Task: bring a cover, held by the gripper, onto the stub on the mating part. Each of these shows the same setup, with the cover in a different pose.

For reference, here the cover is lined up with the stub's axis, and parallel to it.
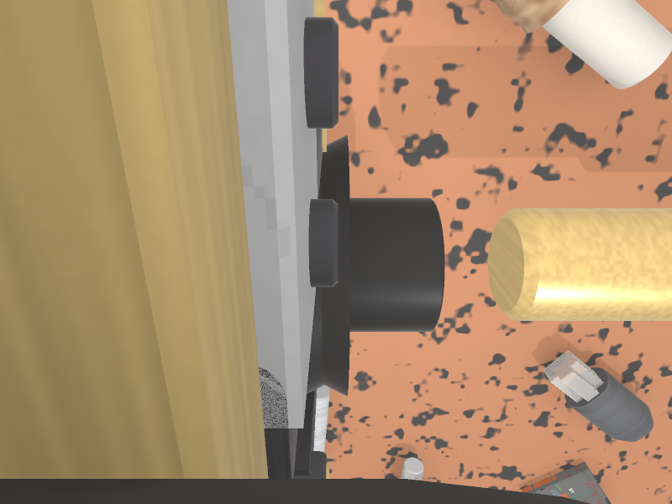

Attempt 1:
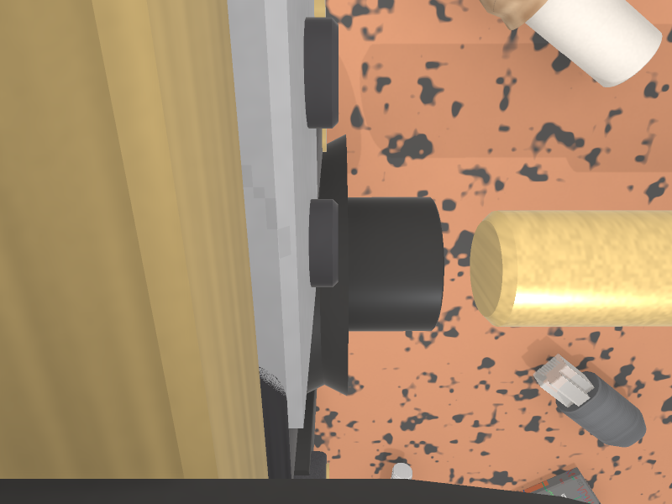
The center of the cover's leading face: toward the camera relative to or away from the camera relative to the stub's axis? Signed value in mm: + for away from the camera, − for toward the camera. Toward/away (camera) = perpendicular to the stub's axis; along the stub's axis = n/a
2

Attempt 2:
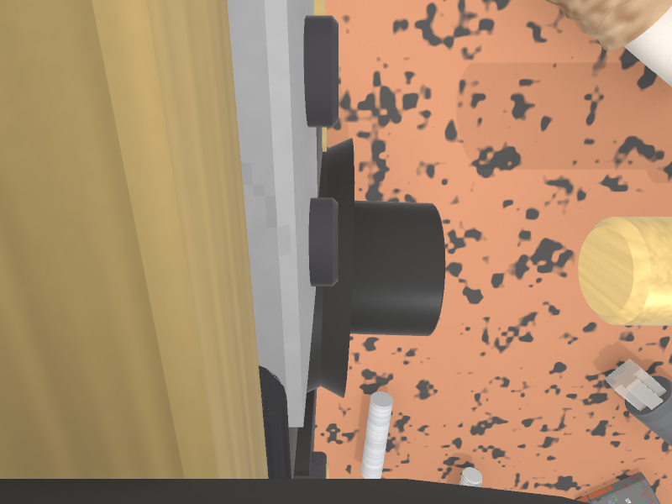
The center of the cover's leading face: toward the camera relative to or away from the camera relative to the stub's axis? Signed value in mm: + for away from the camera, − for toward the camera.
-3

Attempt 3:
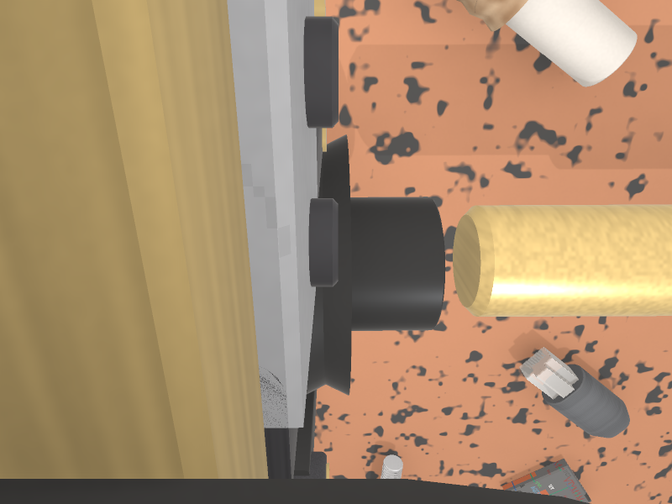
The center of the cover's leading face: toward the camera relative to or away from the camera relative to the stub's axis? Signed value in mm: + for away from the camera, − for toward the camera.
-1

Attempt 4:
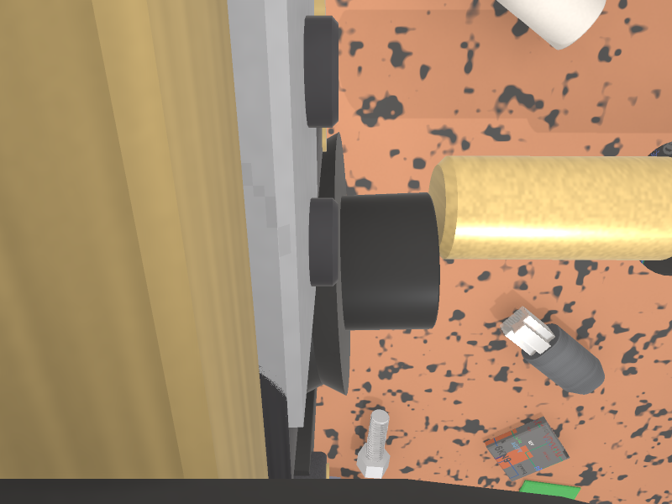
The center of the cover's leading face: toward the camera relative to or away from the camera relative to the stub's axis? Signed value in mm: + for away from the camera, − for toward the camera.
-11

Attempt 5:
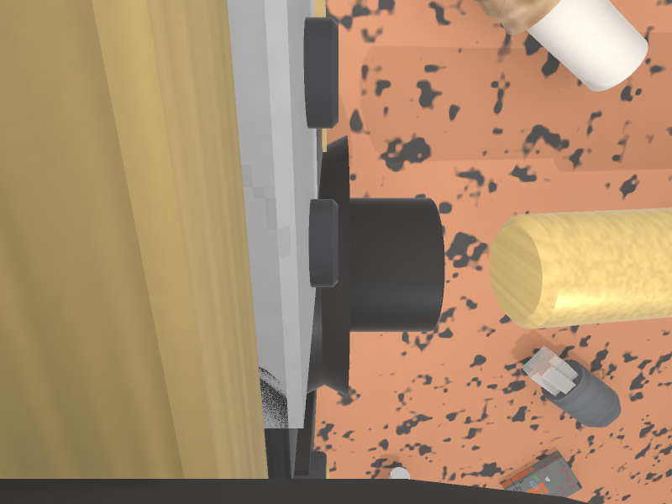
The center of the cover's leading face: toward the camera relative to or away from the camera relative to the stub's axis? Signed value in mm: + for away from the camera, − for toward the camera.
5
